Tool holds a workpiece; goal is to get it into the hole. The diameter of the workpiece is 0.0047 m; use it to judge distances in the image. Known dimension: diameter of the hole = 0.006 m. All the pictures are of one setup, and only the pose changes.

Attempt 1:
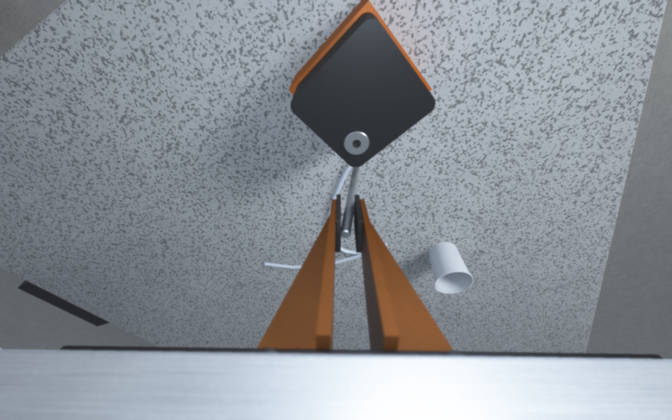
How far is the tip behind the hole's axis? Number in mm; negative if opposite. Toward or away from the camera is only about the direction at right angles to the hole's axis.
-0.5

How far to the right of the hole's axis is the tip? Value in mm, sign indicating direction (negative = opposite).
-1.3

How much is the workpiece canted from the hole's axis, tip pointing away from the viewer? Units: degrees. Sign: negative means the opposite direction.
+1
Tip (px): (356, 170)
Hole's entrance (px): (356, 143)
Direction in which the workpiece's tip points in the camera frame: [0.15, -0.64, 0.76]

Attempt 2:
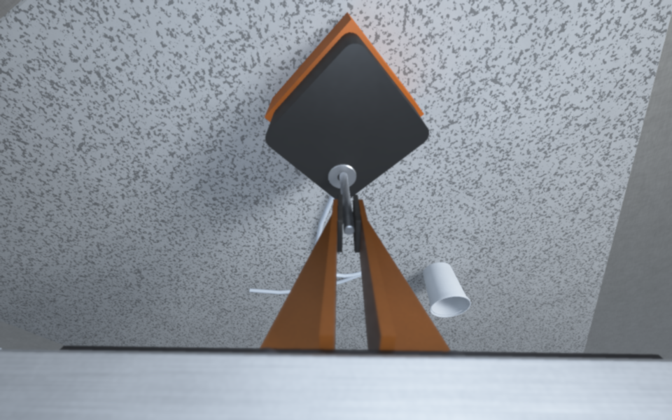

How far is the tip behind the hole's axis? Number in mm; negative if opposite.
-2.1

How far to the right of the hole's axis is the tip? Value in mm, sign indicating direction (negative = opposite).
+0.7

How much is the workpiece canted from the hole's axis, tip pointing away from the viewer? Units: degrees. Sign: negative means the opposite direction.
+7
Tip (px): (343, 175)
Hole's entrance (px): (342, 177)
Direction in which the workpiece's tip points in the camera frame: [-0.03, -0.55, 0.83]

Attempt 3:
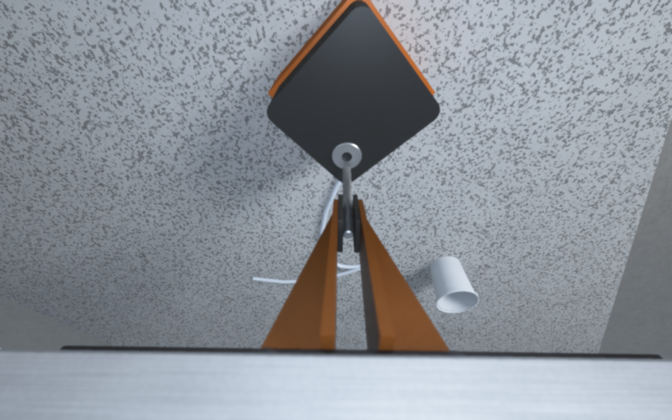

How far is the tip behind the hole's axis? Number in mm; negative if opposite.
+6.5

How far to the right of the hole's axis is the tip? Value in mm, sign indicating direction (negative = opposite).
-0.3

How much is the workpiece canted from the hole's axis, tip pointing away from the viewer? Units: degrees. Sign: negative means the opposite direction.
0
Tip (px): (346, 169)
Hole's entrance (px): (346, 156)
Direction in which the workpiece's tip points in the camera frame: [0.02, -0.66, 0.76]

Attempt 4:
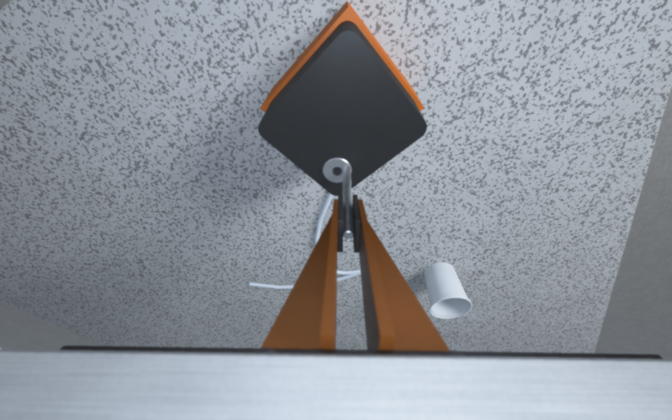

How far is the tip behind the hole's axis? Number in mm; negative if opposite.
-1.4

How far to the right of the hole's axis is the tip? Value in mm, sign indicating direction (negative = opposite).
+5.4

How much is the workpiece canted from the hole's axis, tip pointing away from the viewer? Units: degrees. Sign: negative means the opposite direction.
0
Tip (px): (346, 169)
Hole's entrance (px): (337, 171)
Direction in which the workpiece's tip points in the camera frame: [0.02, -0.66, 0.76]

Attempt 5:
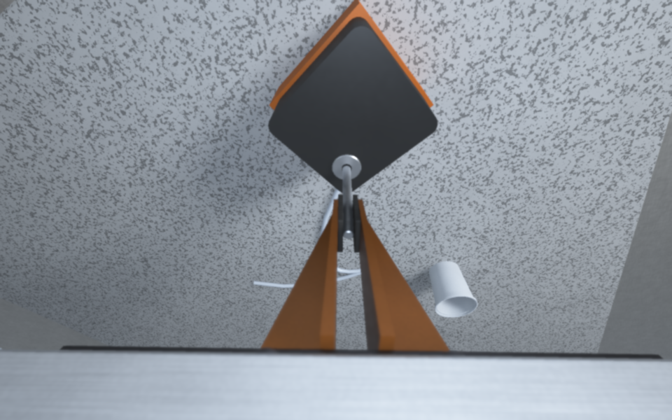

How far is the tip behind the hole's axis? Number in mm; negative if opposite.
0.0

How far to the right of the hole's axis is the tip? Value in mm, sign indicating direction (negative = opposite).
0.0

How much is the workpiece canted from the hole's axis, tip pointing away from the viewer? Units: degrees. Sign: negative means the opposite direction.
0
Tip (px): (346, 169)
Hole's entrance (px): (346, 168)
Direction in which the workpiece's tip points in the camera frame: [0.02, -0.66, 0.76]

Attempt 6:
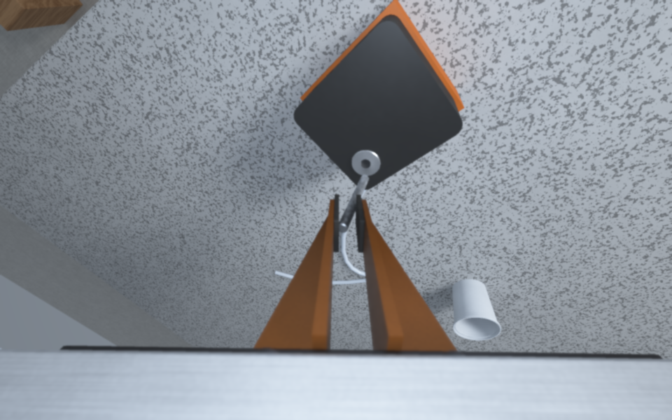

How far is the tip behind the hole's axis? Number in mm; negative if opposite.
+6.7

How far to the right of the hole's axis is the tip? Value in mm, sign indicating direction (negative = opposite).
+1.4

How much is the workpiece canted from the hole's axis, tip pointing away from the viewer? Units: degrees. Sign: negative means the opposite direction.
+7
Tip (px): (364, 178)
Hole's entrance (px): (365, 163)
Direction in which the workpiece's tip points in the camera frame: [0.27, -0.50, 0.82]

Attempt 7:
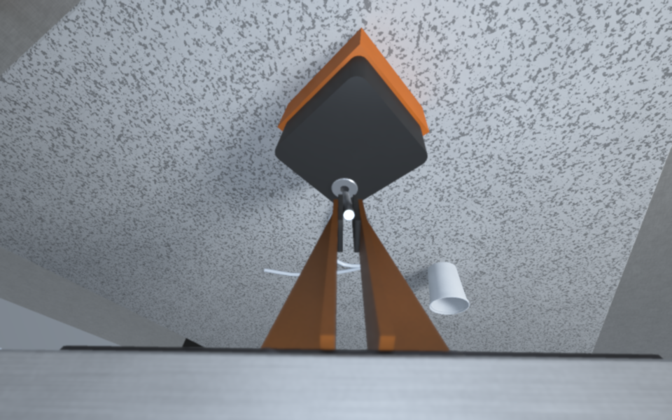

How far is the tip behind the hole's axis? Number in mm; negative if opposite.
-4.2

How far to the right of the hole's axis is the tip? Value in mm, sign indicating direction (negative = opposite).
+0.9

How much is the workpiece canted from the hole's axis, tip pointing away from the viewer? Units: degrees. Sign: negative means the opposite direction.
+33
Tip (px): (345, 195)
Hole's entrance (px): (344, 189)
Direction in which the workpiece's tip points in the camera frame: [0.01, -0.21, 0.98]

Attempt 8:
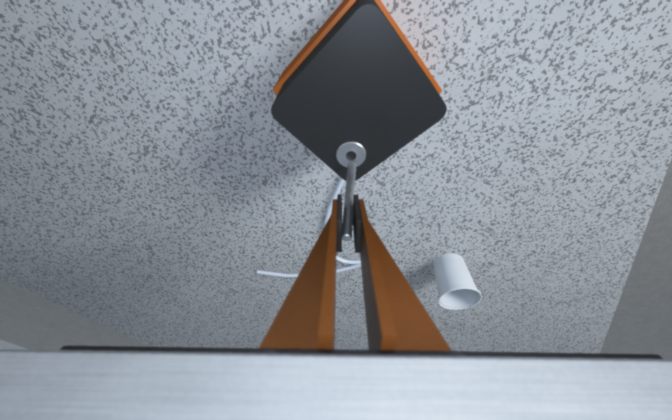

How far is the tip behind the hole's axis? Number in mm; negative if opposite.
+4.2

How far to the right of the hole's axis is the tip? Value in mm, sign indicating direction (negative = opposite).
+0.5

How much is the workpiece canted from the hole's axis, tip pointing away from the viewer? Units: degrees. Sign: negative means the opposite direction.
-4
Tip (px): (351, 164)
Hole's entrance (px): (351, 155)
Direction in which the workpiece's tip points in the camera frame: [0.09, -0.72, 0.69]
